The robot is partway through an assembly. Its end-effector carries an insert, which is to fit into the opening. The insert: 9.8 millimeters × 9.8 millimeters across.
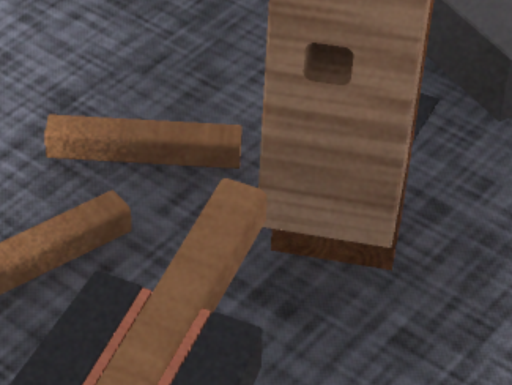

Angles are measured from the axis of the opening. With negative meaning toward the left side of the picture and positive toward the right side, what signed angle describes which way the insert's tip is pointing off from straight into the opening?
+11°

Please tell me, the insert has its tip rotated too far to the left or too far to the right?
Too far to the right.

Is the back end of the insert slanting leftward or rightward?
It slants leftward.

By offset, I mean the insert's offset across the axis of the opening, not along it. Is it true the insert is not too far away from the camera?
No

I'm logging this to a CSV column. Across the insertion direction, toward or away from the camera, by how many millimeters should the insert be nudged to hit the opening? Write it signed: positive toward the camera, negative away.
1.7

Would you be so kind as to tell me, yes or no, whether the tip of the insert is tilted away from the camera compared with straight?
No

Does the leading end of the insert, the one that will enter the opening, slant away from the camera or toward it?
toward

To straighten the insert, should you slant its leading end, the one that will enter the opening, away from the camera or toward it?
away

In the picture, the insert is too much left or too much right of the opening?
Too much left
